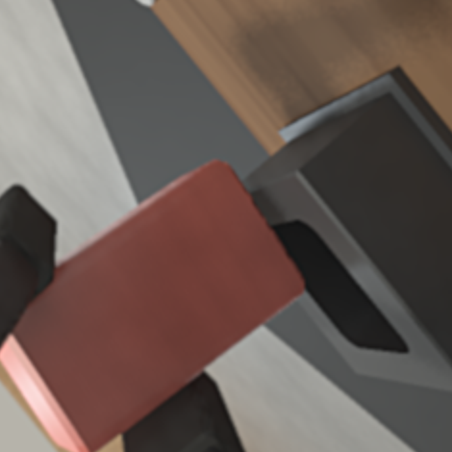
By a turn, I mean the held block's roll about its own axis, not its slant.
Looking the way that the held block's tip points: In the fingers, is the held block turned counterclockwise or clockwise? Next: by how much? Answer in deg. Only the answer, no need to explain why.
6 degrees counterclockwise
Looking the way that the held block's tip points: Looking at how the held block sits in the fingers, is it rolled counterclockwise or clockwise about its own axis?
counterclockwise
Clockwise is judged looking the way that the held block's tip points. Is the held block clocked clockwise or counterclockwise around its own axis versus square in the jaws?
counterclockwise
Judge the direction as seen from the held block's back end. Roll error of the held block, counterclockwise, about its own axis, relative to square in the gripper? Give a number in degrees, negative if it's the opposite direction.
6
